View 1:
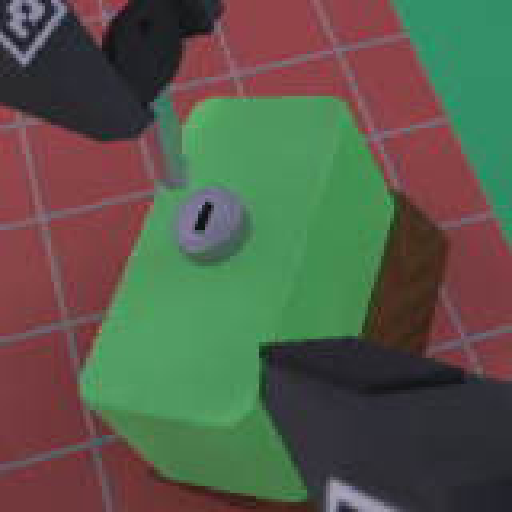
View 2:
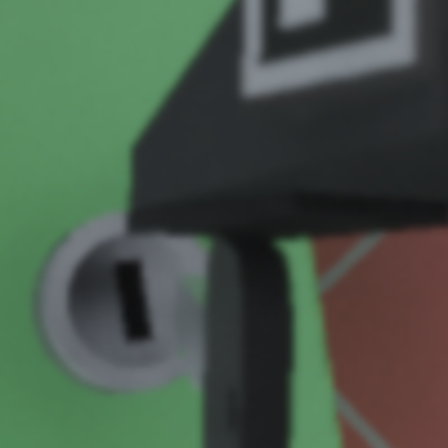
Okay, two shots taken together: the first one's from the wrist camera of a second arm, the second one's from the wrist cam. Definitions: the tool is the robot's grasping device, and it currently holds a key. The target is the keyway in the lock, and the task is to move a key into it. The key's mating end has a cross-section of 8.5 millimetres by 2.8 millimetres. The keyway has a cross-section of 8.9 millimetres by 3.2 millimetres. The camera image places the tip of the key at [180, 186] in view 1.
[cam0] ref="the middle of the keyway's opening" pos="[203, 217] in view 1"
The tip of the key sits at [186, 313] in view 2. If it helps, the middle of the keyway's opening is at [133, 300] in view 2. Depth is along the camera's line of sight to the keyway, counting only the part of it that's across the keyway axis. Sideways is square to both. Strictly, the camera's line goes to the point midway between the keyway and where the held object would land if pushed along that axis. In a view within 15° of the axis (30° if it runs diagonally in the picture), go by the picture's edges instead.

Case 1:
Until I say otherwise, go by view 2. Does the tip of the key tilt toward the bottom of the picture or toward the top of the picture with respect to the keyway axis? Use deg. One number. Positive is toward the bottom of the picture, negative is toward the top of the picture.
-12
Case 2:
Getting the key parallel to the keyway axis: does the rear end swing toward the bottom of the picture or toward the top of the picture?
up
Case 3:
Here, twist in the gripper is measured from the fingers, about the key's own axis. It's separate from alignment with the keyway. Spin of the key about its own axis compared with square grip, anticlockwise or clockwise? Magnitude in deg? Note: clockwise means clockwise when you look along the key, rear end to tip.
anticlockwise, 1°
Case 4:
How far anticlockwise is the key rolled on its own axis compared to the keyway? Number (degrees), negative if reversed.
-8
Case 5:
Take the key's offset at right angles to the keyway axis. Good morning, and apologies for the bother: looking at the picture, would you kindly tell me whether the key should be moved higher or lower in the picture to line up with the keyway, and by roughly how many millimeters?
Higher, by 2.0 mm
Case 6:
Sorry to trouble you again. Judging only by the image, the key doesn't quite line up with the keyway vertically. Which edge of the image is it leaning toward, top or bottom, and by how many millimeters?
Bottom, 2.0 mm
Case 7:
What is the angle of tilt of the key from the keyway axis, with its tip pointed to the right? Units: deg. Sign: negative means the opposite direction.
8
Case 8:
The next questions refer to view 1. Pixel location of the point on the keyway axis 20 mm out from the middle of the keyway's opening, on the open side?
[170, 170]
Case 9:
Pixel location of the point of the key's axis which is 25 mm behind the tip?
[160, 110]
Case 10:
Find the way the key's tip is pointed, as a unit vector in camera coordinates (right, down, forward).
[0.18, 0.73, 0.66]
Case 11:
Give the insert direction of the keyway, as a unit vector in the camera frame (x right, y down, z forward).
[0.40, 0.61, 0.69]
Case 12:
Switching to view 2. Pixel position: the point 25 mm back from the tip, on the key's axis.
[216, 354]
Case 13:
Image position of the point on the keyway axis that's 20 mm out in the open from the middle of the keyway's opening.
[179, 284]
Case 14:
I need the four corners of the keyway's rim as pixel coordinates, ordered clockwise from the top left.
[112, 261], [141, 257], [153, 339], [125, 344]
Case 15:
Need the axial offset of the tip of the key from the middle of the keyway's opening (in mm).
9.9 mm
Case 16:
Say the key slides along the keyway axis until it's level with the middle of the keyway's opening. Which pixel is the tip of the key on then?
[163, 319]
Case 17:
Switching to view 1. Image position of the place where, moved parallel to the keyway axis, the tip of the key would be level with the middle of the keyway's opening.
[197, 208]
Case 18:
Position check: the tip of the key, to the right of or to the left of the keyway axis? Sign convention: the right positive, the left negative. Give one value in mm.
-0.2
